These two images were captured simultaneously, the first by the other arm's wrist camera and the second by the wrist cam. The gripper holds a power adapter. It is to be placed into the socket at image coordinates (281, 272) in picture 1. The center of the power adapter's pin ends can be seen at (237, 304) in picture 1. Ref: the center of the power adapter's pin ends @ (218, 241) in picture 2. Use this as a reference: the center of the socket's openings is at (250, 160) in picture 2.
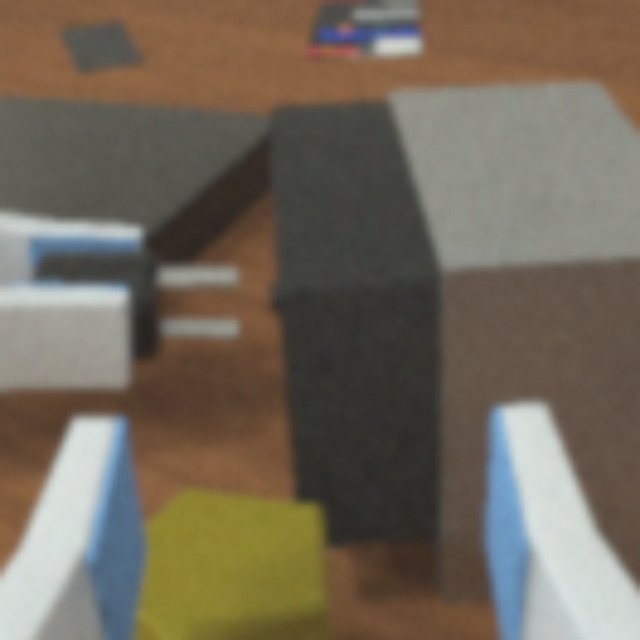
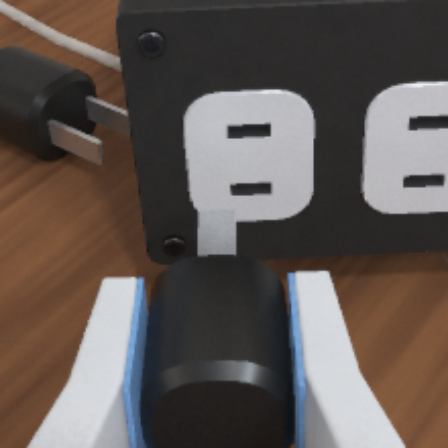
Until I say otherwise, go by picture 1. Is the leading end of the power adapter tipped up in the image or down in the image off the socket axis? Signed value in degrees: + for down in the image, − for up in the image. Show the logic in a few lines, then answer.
Leading end at (237, 304)
20 mm back along its center line: (145, 304)
If it were straight, that would be at (145, 310)
The difference has a component of 6.0 px up in the image
At about 4.65 px/mm, that's 6.0 / 4.65 = 1.3 mm
Its tail end leans asin(1.3 / 20) = 4° that way, so its leading end points down in the image
Answer: 4
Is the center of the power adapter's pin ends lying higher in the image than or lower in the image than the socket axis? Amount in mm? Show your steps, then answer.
Leading end at (237, 304), socket at (281, 272)
Gap along the axis ≈ 10.0 mm
Pushed straight in, it lands at (284, 300)
Its miss has a component of 28.1 px down in the image
Scale that way ≈ 4.76 px/mm
Offset = 28.1 / 4.76 = 5.9 mm
Answer: 5.9 mm lower
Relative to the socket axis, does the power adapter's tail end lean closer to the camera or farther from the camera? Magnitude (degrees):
2 degrees closer
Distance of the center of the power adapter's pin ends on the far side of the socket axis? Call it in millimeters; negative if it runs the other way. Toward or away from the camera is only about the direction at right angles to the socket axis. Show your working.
Picture 1: leading end at (237, 304), socket at (281, 272)
Picture 2: leading end at (218, 241), socket at (250, 160)
Let g be the gap along the axis, d the offset away from picture 1's camera, and s the offset downward in picture 1
s ≈ 5.9 mm
In picture 1 it looks 9.8 mm out along the axis: 1.0 g - 0.01 d = 9.8
In picture 2 it looks -6.3 mm across the axis (right is positive): -0.89 d + 0.46 s = -6.3
Solving: g = 9.9 mm, d = 10.1 mm
Answer: 10.1
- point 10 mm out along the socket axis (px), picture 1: (233, 276)
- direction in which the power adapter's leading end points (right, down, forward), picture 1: [1.00, -0.01, 0.07]
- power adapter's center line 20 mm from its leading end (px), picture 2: (218, 317)
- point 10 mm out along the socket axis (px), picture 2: (252, 195)
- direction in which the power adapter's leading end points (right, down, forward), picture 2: [-0.03, -0.58, 0.81]
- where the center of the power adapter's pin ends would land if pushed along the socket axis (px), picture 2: (218, 206)
